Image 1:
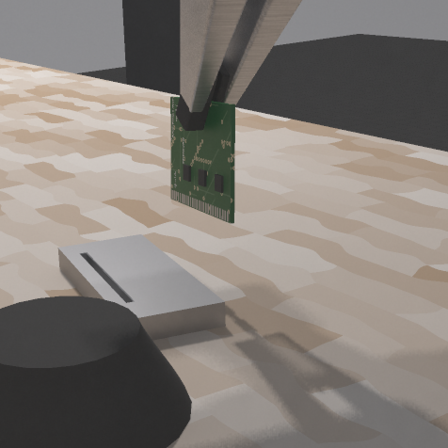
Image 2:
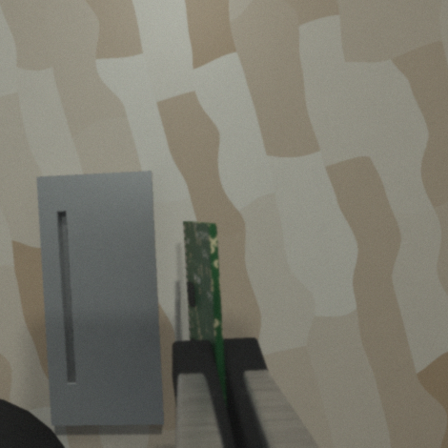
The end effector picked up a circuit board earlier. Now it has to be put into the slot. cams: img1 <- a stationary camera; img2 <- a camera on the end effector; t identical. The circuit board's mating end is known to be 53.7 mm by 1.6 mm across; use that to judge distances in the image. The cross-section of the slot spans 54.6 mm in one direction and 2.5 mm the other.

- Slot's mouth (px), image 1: [104, 275]
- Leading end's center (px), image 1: [200, 210]
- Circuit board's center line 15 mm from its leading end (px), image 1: [200, 170]
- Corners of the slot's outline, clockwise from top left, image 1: [80, 253], [86, 252], [133, 301], [126, 302]
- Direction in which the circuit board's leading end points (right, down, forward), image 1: [0.02, 0.99, 0.14]
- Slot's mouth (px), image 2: [66, 298]
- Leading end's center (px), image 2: [191, 320]
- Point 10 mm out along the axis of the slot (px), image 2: [60, 306]
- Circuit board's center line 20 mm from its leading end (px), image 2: [203, 338]
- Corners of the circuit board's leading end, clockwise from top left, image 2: [183, 223], [188, 223], [199, 419], [193, 419]
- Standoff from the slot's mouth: 19.9 mm
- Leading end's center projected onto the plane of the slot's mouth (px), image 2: [187, 301]
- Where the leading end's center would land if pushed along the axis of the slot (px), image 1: [202, 261]
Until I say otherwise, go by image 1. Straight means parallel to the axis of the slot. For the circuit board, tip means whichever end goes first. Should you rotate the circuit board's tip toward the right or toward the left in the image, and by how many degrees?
Toward the right, 2°
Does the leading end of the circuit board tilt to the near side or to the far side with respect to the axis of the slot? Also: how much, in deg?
6° to the near side
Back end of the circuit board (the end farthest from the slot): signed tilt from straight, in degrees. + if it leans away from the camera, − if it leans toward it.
6°
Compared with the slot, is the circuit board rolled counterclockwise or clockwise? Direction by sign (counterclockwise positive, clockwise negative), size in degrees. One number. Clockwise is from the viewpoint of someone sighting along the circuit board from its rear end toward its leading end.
0
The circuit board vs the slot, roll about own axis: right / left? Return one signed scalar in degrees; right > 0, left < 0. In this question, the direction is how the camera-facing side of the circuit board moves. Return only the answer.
0
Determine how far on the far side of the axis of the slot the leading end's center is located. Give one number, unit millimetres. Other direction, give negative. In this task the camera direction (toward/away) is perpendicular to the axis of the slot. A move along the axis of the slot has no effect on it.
+11.0
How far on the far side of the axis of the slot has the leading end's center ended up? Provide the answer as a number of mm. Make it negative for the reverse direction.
+11.0
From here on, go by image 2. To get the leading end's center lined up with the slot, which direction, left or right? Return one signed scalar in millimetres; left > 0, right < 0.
+36.7
